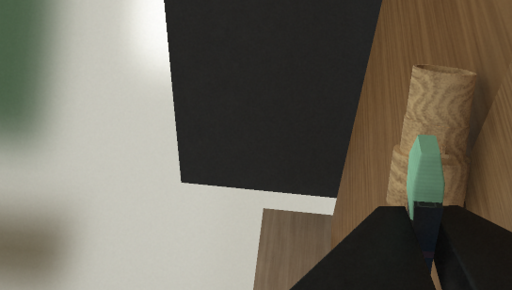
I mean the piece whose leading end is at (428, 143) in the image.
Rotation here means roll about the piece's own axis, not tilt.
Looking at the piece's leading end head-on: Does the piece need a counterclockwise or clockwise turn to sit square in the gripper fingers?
counterclockwise

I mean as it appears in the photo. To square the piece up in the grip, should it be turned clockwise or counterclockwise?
counterclockwise

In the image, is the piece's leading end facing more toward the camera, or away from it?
toward

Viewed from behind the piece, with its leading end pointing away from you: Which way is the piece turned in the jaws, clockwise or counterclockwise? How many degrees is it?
counterclockwise, 5°
